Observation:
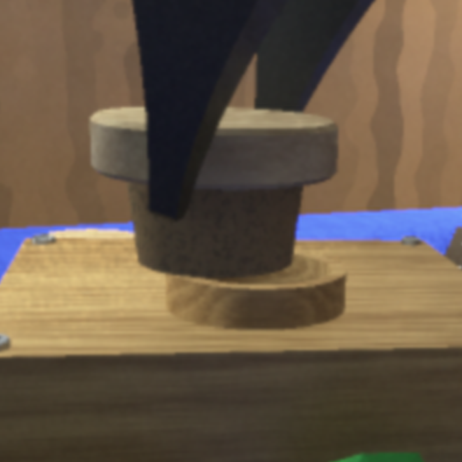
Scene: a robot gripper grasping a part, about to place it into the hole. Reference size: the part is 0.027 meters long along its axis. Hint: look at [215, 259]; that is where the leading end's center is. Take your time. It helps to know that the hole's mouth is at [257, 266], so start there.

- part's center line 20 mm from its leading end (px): [216, 155]
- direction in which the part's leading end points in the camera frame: [-0.05, 0.97, 0.25]
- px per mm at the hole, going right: 4.5
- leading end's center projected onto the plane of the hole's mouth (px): [215, 300]
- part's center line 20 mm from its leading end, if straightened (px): [216, 155]
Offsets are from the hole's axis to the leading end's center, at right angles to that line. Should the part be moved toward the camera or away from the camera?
away from the camera
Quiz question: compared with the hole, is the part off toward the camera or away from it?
Toward it
